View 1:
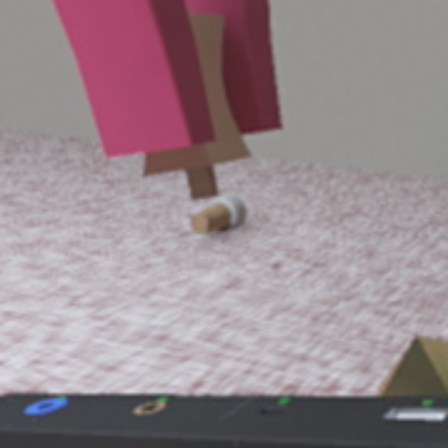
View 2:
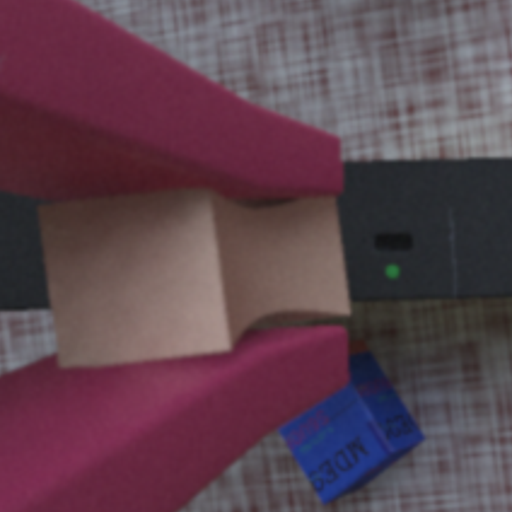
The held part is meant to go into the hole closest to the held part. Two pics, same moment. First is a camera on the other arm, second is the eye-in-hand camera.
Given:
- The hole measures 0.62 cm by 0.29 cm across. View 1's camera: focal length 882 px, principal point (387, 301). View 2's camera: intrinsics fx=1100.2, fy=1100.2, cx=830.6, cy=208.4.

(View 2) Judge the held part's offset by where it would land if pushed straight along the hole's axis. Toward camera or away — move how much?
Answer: 5.3 mm away from the camera.

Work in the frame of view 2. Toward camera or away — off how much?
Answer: 5.3 mm toward the camera.

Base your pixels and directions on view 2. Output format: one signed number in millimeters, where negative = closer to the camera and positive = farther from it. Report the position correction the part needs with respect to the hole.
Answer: 5.3
